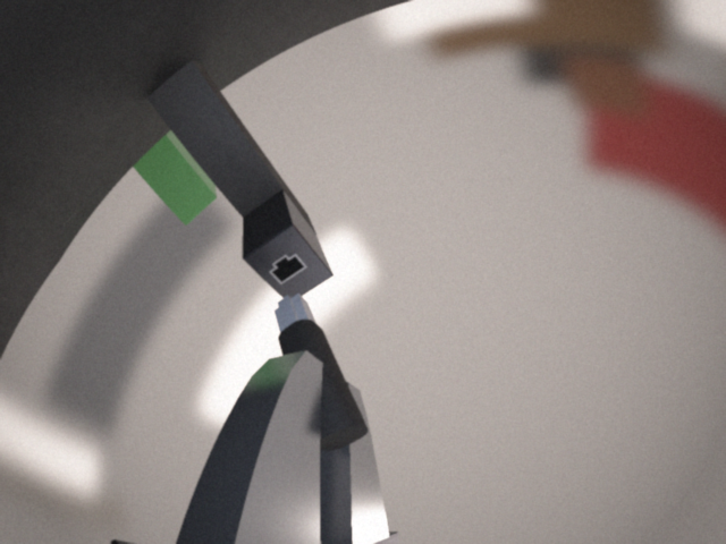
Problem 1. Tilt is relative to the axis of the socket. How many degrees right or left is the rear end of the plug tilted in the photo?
4° right.
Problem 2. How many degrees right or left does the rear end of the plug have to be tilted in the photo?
4° left.
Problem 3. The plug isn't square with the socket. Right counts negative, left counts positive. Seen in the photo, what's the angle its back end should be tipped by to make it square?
4°
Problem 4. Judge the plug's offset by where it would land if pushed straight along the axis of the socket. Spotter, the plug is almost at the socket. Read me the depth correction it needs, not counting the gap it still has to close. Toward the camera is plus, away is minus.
+3.3 mm
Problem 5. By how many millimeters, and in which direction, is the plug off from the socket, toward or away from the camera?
3.3 mm away from the camera
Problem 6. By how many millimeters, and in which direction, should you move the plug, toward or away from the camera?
3.3 mm toward the camera
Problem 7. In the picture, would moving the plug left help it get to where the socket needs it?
No
